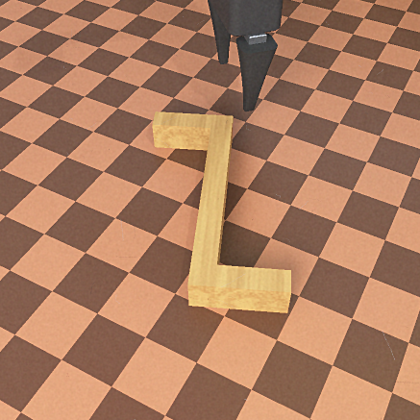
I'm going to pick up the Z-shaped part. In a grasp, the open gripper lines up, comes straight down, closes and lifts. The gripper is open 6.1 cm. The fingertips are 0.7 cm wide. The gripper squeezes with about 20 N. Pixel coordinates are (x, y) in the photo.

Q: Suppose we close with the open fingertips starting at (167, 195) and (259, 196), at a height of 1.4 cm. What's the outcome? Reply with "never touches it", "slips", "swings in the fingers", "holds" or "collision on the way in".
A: holds
